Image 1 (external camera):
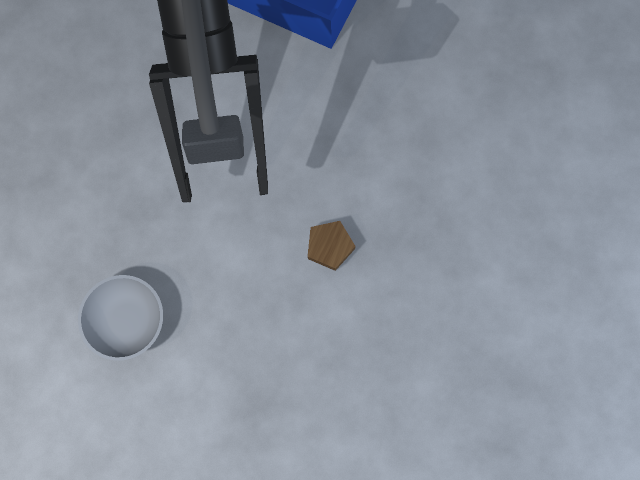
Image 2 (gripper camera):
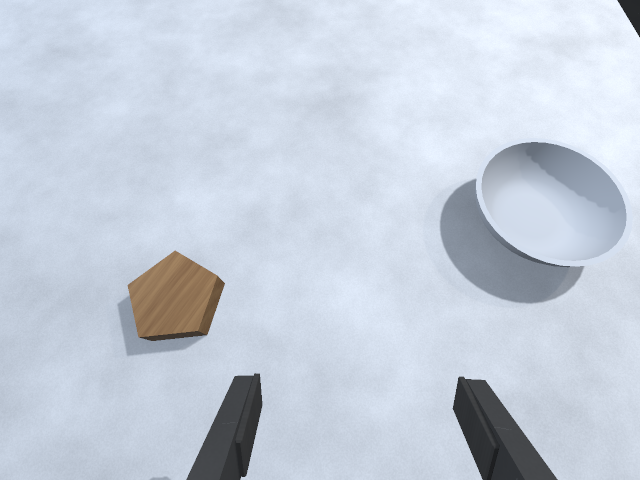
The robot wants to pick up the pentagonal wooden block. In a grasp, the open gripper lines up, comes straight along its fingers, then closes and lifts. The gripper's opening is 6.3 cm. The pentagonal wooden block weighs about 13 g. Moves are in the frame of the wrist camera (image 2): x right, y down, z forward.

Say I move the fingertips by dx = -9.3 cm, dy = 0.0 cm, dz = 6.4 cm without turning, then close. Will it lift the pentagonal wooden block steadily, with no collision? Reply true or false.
true

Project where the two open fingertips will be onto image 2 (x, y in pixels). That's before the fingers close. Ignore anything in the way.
(105, 333) and (225, 334)

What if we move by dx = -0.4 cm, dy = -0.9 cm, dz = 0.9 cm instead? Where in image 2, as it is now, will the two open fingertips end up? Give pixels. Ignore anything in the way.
(255, 351) and (433, 354)
